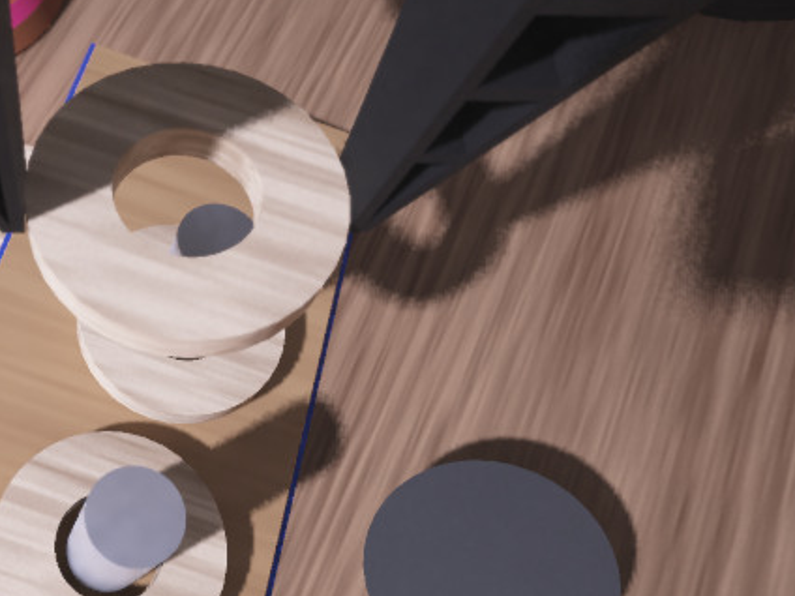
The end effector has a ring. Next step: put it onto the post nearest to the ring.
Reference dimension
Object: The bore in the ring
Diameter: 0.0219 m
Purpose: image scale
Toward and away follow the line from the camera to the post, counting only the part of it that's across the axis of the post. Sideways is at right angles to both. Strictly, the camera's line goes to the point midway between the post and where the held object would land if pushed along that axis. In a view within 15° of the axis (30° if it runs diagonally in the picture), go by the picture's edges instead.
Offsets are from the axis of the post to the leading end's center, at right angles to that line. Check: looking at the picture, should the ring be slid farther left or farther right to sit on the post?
Farther right
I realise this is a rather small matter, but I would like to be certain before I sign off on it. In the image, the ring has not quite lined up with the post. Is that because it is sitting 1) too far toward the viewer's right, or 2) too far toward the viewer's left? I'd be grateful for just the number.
2
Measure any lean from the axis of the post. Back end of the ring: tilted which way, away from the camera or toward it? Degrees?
Toward the camera, 2°
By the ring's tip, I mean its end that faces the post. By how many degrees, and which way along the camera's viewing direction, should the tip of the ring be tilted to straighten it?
2° toward the camera
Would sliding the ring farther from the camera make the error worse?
No
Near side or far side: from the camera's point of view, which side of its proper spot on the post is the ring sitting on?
Near side
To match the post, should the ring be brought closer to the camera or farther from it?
Farther
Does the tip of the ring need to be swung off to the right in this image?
No.
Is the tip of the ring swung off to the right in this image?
Yes.
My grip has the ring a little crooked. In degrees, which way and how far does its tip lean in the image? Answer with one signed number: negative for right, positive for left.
-5°
